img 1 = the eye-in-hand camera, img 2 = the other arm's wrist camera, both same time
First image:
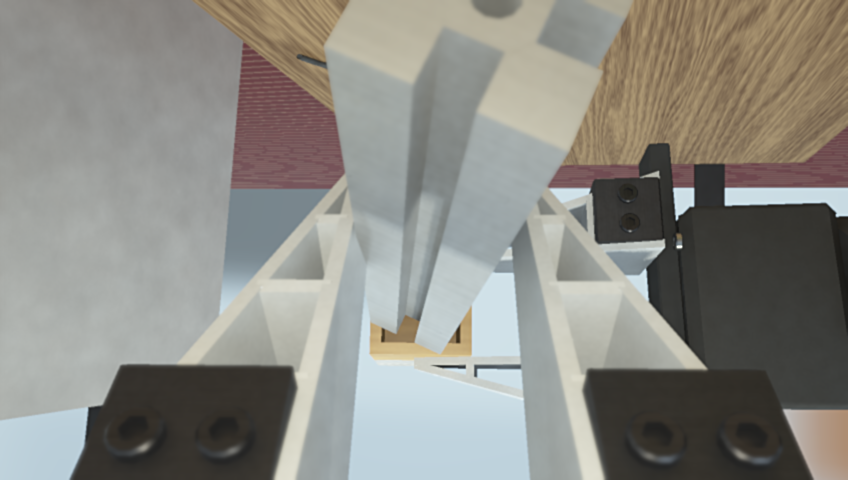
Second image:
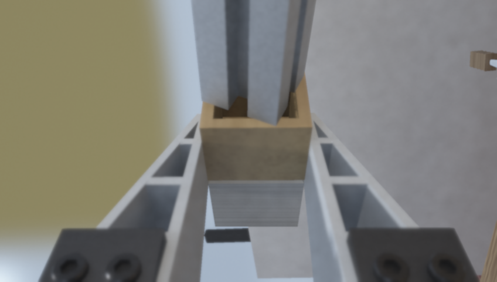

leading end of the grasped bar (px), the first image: [421, 303]
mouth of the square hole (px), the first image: [421, 303]
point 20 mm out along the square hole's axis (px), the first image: [421, 290]
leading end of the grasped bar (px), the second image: [254, 87]
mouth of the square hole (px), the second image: [255, 90]
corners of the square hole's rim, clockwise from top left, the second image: [217, 65], [292, 65], [298, 118], [212, 118]
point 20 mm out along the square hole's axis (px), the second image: [255, 21]
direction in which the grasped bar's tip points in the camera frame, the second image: [-0.02, 0.64, 0.77]
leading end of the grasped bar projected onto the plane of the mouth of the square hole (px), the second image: [254, 90]
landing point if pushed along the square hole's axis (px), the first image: [421, 304]
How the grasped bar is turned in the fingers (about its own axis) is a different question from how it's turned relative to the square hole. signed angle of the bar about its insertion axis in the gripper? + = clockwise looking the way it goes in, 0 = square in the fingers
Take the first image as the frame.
+24°
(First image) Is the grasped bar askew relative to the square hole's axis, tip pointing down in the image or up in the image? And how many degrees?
2° down
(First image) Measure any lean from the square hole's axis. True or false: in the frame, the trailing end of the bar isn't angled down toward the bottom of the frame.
True
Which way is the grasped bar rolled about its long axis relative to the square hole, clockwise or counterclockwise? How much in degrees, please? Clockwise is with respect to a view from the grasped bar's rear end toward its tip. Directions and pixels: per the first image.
24° clockwise
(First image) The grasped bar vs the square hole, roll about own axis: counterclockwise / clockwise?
clockwise
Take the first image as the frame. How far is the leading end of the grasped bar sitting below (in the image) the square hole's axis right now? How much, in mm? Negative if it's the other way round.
0.3
